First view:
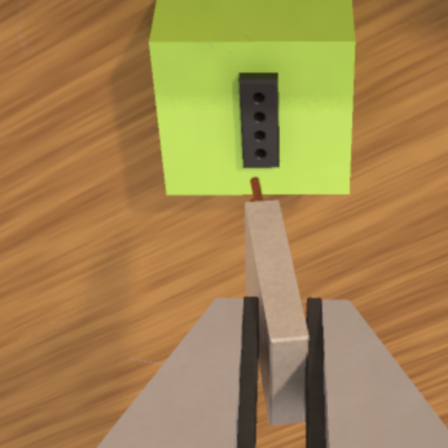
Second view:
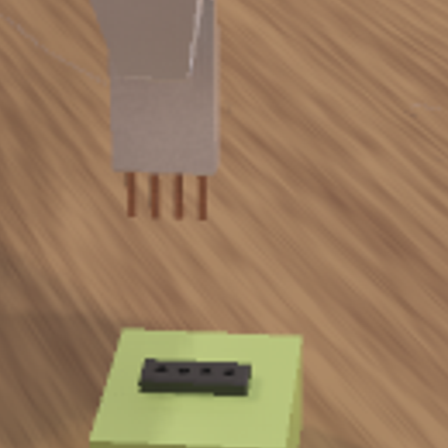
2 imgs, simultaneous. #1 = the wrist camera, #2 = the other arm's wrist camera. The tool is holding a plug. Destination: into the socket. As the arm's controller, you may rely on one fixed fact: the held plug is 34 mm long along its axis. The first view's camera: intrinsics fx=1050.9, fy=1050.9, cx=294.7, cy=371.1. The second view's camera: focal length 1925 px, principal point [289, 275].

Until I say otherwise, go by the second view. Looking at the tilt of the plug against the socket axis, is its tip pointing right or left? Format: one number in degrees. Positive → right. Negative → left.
-1
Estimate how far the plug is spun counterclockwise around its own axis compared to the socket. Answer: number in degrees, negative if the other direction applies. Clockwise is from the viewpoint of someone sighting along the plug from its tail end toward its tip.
-2
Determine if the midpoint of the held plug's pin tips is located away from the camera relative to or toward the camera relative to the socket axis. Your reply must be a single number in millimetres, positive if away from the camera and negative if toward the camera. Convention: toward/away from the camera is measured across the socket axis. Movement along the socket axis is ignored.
0.5
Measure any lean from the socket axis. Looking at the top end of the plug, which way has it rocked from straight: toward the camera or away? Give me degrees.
Away from the camera, 8°
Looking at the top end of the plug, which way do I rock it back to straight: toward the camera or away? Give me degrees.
Toward the camera, 8°
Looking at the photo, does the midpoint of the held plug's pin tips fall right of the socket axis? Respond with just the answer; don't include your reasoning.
no
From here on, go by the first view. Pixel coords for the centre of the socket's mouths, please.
[259, 126]
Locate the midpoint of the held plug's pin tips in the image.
[255, 211]
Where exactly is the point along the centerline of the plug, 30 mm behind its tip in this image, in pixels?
[283, 360]
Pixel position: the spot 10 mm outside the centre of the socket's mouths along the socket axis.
[258, 163]
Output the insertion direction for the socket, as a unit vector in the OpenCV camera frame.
[0.00, -0.73, 0.69]
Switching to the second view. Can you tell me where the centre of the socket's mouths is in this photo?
[195, 370]
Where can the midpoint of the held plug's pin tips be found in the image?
[167, 217]
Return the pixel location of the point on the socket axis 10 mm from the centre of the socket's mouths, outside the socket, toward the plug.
[193, 314]
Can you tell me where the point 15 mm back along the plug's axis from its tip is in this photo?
[165, 119]
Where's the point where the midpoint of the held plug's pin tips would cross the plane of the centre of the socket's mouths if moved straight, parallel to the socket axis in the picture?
[173, 369]
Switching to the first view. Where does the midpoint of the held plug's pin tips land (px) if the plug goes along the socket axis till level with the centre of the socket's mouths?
[259, 108]
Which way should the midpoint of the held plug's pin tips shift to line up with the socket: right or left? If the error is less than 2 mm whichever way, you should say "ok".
ok
